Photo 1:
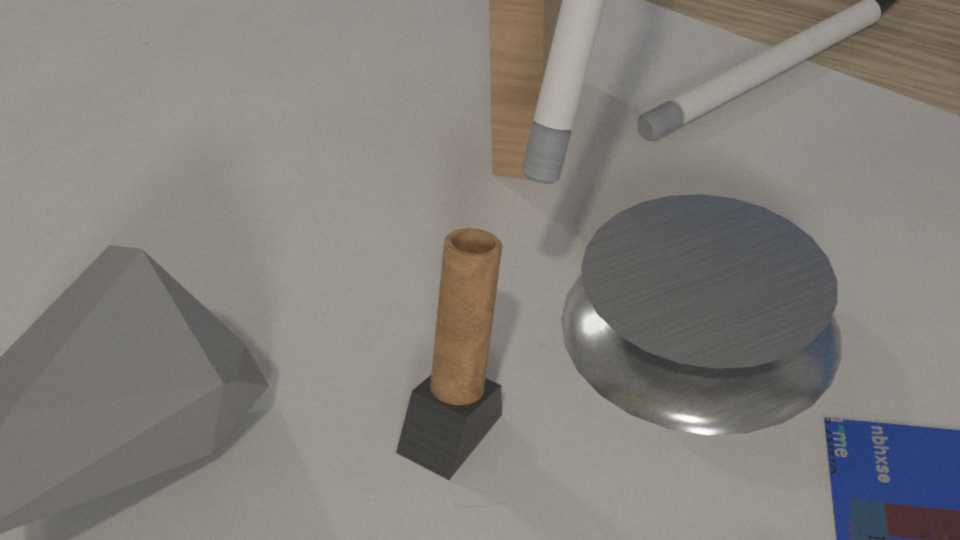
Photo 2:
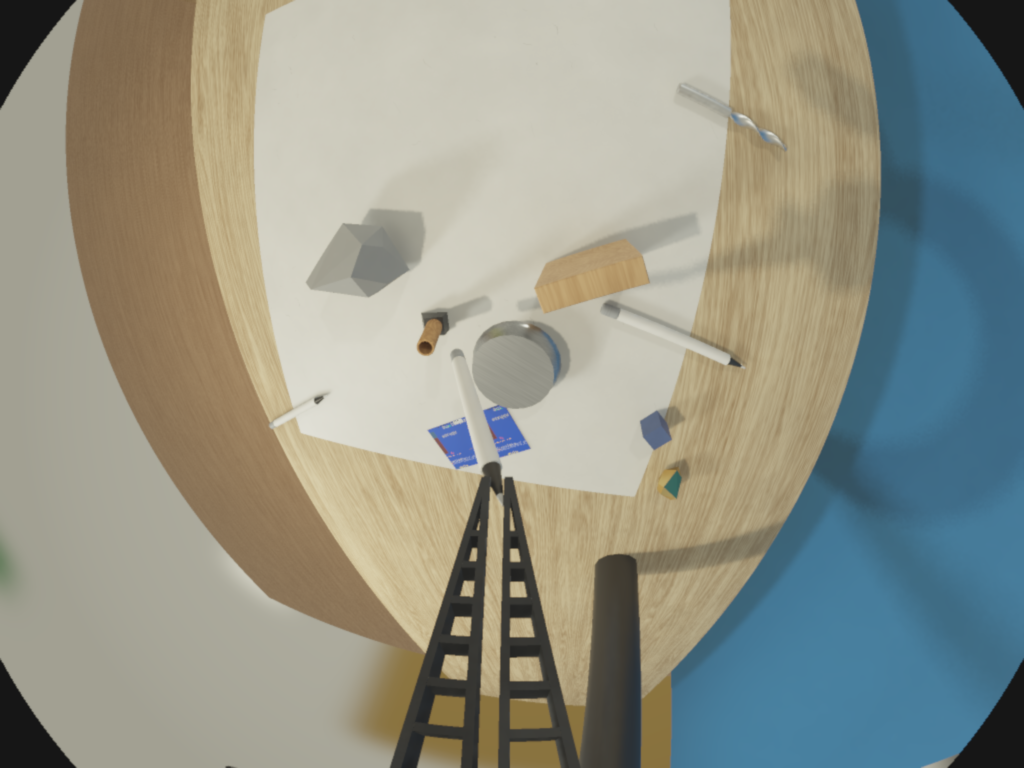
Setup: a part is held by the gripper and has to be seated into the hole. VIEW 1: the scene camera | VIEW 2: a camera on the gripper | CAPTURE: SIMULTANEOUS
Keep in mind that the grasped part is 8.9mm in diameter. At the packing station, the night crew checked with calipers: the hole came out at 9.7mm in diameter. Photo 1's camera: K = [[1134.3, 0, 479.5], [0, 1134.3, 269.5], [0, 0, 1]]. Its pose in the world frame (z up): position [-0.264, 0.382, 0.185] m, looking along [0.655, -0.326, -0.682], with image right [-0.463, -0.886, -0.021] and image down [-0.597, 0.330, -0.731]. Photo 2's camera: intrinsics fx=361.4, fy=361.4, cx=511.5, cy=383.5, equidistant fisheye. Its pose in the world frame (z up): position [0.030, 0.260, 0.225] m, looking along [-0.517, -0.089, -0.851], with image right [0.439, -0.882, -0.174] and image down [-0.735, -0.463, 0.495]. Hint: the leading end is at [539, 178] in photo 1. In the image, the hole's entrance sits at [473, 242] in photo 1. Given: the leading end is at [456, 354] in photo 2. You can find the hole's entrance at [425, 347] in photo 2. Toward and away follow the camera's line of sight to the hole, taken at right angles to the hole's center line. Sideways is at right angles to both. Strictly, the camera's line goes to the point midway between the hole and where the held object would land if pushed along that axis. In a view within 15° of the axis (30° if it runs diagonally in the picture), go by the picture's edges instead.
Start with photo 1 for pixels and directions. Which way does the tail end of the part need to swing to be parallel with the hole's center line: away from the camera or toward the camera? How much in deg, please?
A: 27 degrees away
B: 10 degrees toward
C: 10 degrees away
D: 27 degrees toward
B
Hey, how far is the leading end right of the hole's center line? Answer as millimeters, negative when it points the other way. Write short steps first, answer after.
Leading end at [539, 178], hole at [473, 242]
Gap along the axis ≈ 8.1 mm
Pushed straight in, it lands at [534, 209]
Its miss has a component of 56.7 px right
Scale that way ≈ 4.49 px/mm
Offset = 56.7 / 4.49 = 12.6 mm
Final answer: 12.6
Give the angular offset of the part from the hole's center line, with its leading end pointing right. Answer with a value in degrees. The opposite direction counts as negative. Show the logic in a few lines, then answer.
Leading end at [539, 178]
30 mm back along its center line: [571, 48]
If it were straight, that would be at [557, 53]
The difference has a component of 14.5 px right
At about 4.68 px/mm, that's 14.5 / 4.68 = 3.1 mm
Its tail end leans asin(3.1 / 30) = 6° that way, so its leading end points left
Final answer: -6
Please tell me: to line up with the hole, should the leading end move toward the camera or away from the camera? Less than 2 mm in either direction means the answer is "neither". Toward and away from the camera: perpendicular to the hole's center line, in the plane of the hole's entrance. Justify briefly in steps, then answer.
Photo 1: leading end at [539, 178], hole at [473, 242]
Photo 2: leading end at [456, 354], hole at [425, 347]
Let g be the gap along the axis, d the offset away from photo 1's camera, and s the offset to the right in photo 1
s ≈ 12.7 mm
In photo 1 it looks 16.0 mm out along the axis: 0.86 g + 0.51 d - 0.02 s = 16.0
In photo 2 it looks -3.9 mm out along the axis: 0.44 g - 0.76 d + 0.49 s = -3.9
Solving: g = 8.2 mm, d = 18.1 mm
Final answer: toward
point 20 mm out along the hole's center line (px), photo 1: [482, 159]
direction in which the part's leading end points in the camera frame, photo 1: [-0.21, 0.90, 0.37]
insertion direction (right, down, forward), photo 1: [-0.10, 0.84, 0.53]
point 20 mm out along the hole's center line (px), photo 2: [420, 360]
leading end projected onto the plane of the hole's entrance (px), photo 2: [457, 349]
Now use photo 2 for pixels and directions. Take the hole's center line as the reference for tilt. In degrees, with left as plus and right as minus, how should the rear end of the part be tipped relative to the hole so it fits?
+11°
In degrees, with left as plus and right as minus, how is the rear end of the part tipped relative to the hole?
-11°
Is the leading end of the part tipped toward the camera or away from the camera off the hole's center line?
away
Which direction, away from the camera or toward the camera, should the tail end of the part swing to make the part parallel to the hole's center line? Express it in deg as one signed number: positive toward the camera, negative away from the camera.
-4
